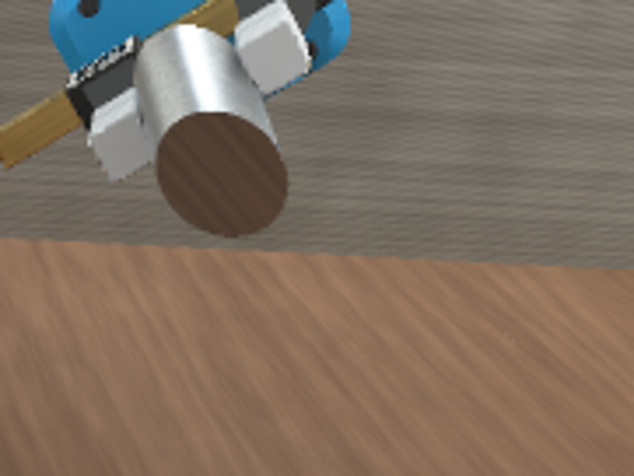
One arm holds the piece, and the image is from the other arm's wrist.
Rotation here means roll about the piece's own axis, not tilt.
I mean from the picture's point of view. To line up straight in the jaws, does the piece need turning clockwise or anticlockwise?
clockwise
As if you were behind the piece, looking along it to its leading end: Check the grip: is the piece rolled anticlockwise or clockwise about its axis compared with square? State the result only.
clockwise
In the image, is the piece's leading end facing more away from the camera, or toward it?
toward
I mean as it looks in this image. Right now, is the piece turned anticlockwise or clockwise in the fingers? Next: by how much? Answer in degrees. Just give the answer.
8° anticlockwise
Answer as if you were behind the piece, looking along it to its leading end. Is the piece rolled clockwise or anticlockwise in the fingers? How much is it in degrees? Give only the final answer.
8° clockwise
